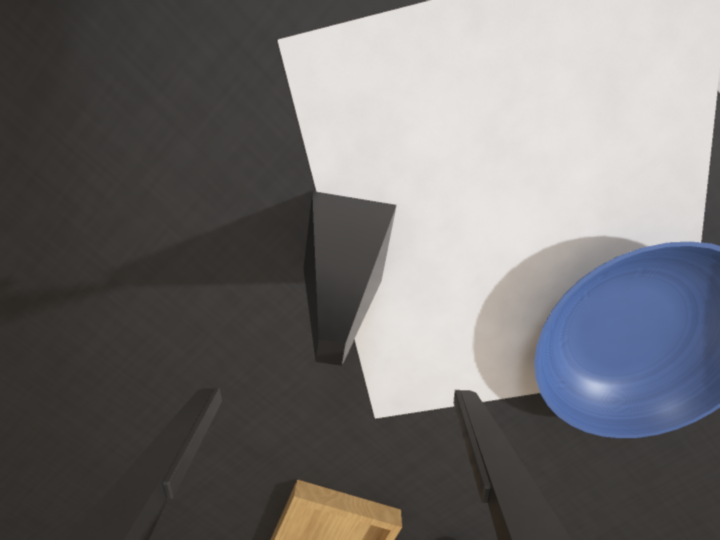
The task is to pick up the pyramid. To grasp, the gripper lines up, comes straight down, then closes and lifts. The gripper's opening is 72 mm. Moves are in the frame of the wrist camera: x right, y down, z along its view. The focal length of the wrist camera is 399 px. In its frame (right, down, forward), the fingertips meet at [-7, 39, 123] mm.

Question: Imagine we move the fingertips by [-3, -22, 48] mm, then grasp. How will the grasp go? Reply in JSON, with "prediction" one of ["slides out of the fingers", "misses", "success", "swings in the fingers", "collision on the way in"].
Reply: {"prediction": "success"}
